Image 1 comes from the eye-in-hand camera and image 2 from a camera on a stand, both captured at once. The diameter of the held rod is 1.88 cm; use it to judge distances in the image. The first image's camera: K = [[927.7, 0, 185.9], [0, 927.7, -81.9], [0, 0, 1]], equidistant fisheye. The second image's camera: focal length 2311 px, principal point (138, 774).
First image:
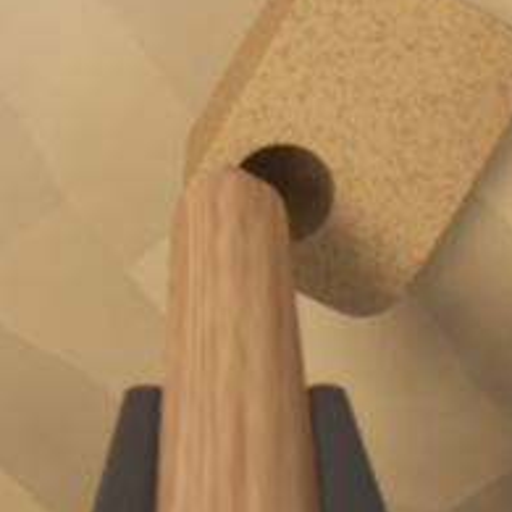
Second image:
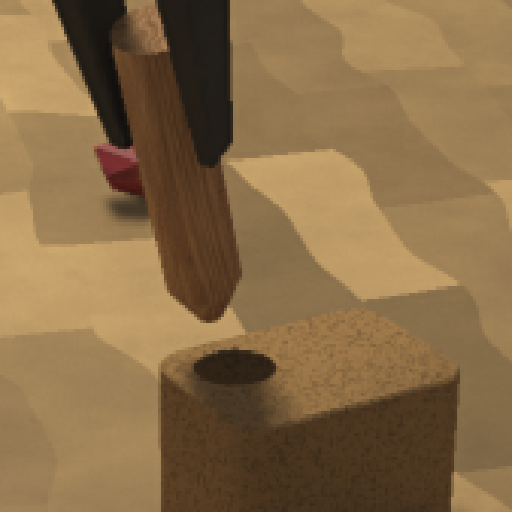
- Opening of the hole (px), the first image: (281, 194)
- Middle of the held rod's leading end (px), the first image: (228, 180)
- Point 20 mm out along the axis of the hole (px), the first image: (291, 232)
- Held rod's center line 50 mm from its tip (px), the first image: (234, 396)
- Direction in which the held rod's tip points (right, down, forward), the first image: [0.02, -0.33, 0.94]
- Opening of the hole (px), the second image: (234, 367)
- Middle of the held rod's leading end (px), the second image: (211, 314)
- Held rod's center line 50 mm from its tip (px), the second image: (175, 142)
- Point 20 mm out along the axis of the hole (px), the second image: (235, 289)
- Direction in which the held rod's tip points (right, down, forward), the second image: [0.18, 0.63, 0.76]
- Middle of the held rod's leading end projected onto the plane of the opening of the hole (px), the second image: (211, 349)
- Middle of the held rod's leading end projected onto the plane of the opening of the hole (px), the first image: (226, 165)

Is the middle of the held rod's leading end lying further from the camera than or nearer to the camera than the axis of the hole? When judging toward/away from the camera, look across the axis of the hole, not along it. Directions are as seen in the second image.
Further

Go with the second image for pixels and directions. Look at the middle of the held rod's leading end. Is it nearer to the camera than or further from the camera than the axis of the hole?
Further

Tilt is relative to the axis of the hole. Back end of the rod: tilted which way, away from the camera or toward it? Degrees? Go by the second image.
Toward the camera, 15.7°

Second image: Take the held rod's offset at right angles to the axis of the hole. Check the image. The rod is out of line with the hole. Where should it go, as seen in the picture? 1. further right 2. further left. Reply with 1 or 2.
1

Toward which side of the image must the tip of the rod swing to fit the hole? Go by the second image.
Left

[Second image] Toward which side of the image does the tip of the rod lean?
Right
